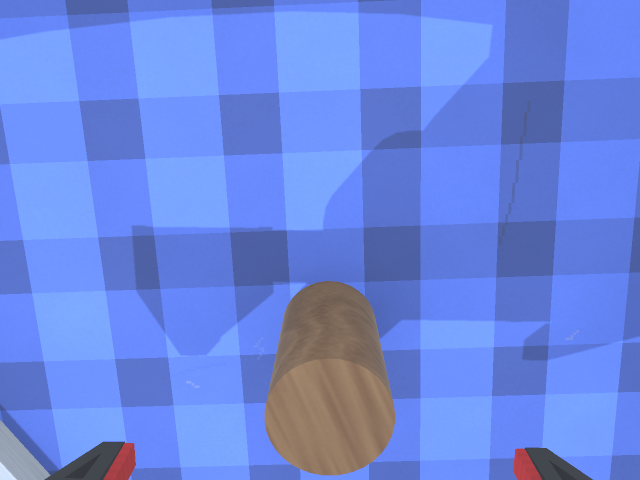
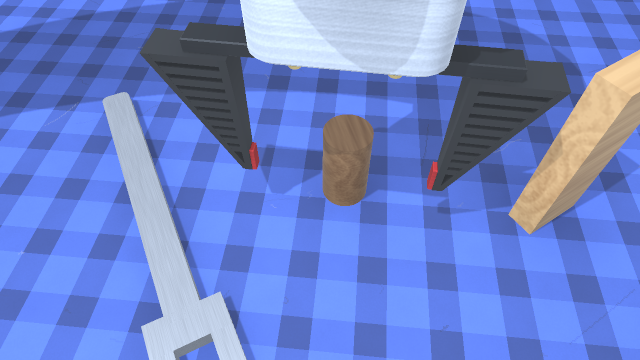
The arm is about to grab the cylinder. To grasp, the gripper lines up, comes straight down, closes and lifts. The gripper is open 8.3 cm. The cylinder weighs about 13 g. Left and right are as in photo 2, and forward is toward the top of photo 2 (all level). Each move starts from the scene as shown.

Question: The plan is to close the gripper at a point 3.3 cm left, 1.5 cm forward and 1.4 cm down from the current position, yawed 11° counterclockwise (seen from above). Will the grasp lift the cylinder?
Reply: No

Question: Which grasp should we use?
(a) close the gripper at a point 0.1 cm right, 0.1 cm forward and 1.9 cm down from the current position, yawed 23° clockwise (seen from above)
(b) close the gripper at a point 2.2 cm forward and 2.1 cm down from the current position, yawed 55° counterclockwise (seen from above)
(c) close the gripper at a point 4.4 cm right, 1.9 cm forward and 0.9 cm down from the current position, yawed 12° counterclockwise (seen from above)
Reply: (b)

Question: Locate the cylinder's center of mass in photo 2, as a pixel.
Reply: (346, 162)

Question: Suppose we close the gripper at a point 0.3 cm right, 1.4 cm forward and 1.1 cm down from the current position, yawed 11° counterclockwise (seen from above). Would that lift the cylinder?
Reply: Yes.

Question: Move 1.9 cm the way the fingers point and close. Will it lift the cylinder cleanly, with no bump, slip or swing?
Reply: No

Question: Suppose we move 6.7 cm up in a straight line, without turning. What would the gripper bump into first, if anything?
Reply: Nothing

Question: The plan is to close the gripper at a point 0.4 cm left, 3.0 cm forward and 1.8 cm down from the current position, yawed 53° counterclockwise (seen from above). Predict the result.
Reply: It slips out as the fingers close.

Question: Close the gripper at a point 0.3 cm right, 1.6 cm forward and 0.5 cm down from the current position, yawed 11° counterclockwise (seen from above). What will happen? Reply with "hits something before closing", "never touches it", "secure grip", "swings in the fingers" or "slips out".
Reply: secure grip

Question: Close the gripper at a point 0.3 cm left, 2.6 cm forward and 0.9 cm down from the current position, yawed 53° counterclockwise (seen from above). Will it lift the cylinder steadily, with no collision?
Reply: No

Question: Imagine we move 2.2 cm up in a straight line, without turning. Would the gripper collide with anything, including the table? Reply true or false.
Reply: false
